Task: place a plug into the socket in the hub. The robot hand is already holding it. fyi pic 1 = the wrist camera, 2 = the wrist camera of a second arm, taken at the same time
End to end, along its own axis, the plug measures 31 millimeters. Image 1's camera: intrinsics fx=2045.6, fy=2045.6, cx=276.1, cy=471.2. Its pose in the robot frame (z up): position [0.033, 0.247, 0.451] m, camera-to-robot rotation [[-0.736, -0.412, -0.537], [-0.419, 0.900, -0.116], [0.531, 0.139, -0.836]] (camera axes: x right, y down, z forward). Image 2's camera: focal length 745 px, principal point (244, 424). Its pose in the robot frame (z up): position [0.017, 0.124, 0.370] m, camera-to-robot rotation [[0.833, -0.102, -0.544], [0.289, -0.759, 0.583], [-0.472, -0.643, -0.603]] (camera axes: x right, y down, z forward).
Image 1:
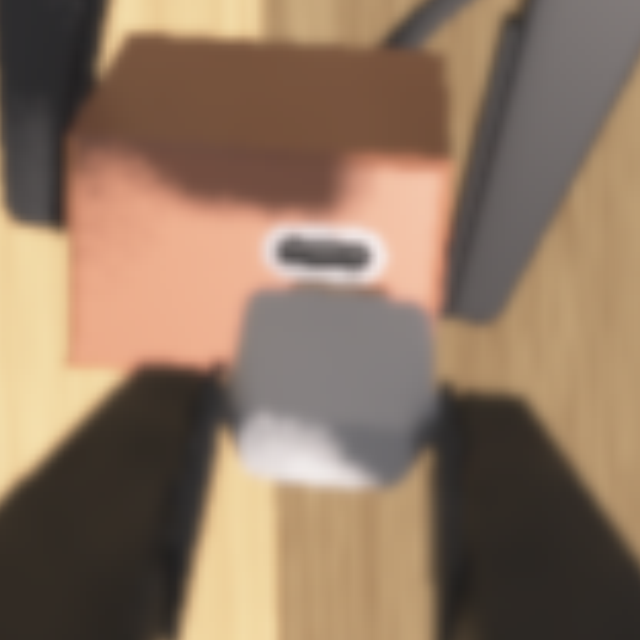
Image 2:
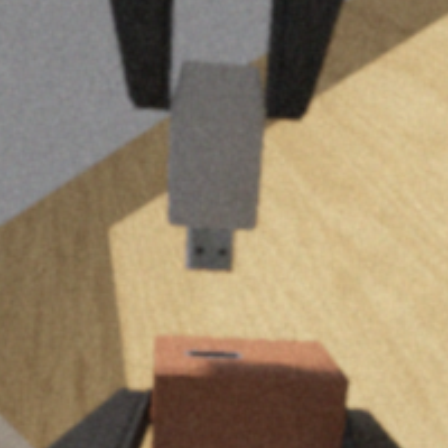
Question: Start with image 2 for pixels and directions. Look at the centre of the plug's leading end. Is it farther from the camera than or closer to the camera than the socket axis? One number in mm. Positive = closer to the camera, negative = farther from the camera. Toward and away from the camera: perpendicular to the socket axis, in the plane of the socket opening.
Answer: 2
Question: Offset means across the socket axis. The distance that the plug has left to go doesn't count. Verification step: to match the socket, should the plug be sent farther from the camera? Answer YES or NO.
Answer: YES
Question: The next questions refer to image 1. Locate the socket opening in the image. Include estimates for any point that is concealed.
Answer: (323, 253)
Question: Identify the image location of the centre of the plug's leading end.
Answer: (340, 293)
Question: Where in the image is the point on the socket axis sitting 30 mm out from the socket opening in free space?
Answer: (307, 386)
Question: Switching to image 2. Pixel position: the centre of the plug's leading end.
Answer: (209, 270)
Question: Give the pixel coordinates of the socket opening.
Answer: (213, 354)
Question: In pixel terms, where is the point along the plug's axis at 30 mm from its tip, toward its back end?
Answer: (220, 69)
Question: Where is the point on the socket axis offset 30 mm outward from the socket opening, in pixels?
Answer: (224, 173)
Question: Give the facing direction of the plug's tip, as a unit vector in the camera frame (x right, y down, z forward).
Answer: [-0.07, 0.93, 0.37]
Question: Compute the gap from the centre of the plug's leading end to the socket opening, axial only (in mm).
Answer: 15 mm
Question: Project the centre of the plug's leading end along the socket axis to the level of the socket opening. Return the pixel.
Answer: (204, 357)
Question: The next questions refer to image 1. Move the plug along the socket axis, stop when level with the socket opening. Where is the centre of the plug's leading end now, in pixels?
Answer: (345, 234)
